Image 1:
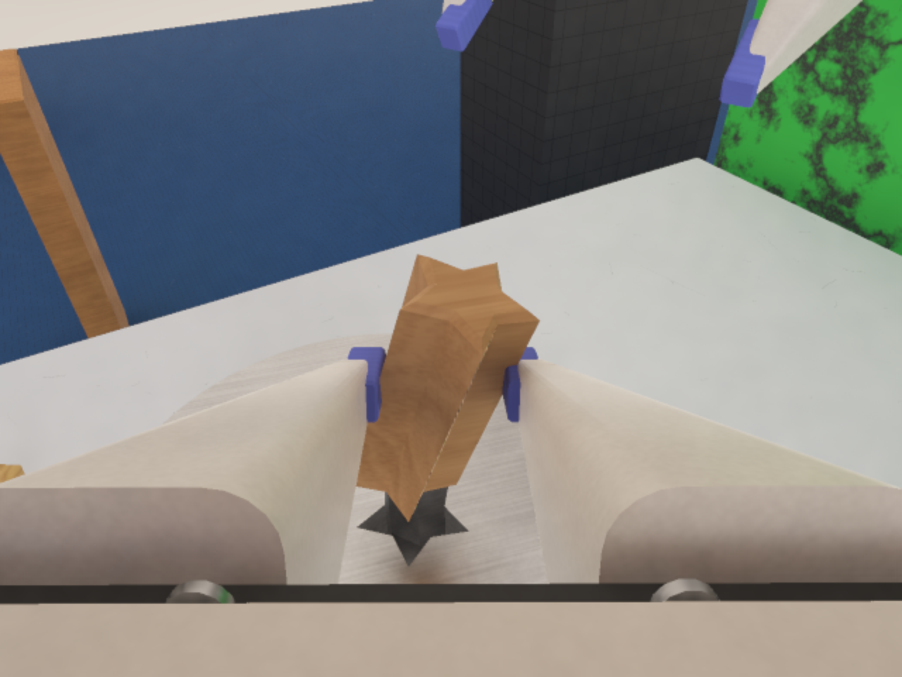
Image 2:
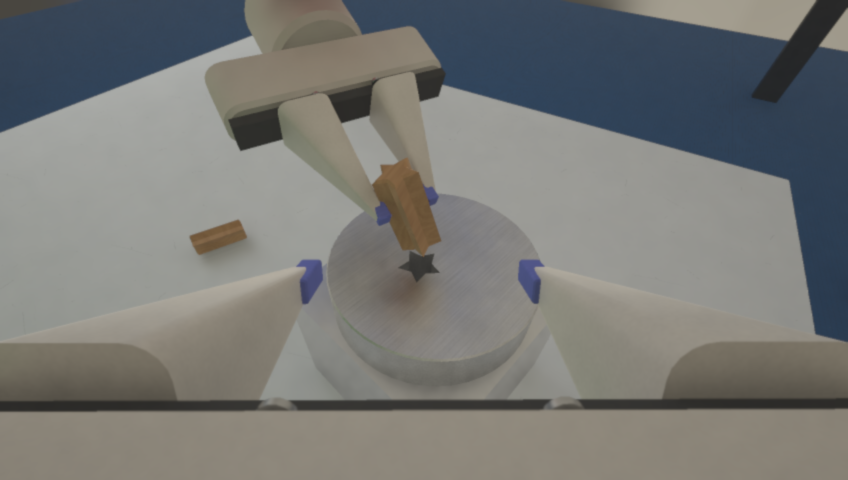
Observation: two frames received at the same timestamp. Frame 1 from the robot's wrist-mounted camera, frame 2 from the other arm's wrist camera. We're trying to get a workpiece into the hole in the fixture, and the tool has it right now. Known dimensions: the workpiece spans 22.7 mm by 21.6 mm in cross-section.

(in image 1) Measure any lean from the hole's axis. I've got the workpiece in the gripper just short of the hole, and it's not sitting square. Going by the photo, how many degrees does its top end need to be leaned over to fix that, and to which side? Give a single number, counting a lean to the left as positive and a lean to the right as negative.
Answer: 15°

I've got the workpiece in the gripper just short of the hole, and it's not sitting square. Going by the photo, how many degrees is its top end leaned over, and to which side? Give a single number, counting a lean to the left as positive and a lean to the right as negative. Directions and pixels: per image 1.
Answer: -15°

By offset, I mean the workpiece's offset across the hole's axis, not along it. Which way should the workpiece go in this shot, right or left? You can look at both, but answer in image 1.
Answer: It should go right.

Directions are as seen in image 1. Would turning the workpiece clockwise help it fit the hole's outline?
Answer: Yes.

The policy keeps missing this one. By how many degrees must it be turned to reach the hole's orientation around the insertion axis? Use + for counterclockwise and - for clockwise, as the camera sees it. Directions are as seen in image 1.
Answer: -12°

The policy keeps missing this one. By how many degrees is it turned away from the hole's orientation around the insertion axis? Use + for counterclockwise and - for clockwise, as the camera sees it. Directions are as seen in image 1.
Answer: 12°

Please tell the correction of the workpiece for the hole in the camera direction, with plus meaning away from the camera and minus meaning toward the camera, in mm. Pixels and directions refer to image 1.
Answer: +1 mm

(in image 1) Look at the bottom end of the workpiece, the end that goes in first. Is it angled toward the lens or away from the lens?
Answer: away

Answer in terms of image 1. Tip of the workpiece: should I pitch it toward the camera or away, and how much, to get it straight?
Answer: Toward, 8°

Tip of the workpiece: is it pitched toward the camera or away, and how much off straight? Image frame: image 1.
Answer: Away, 8°
